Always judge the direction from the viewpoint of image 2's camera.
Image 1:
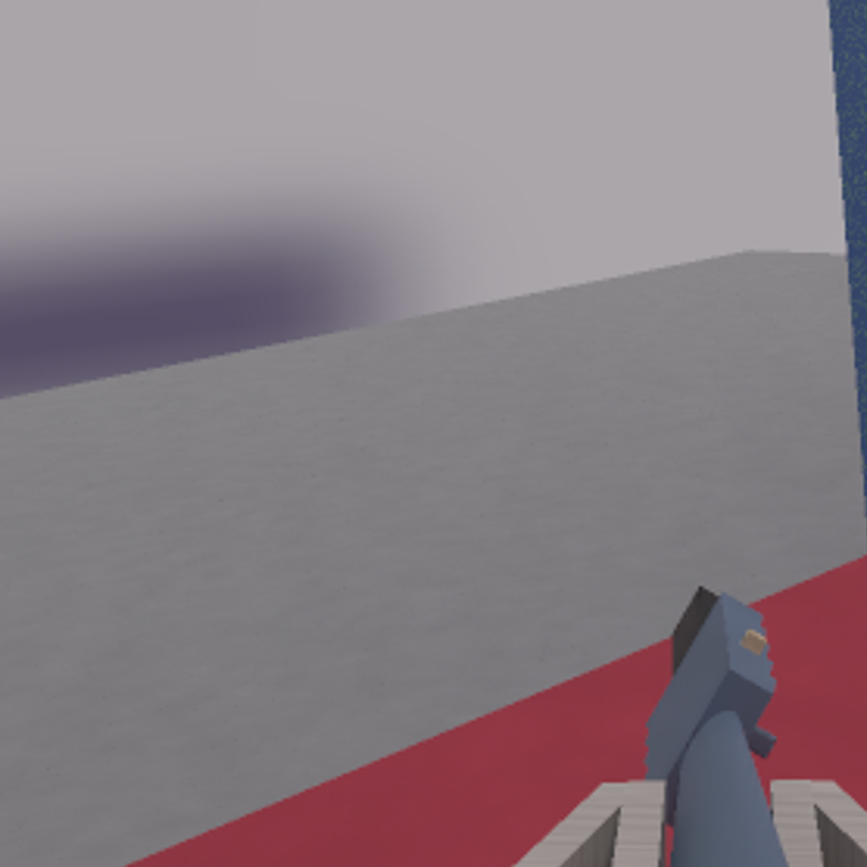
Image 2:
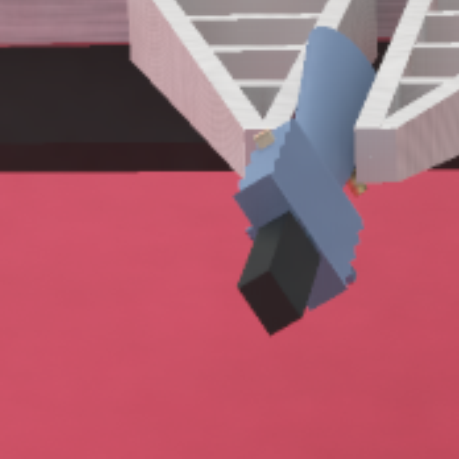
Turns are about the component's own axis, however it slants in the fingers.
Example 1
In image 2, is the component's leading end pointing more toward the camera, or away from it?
toward
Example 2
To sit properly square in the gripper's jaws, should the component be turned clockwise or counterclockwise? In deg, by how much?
clockwise, 31°
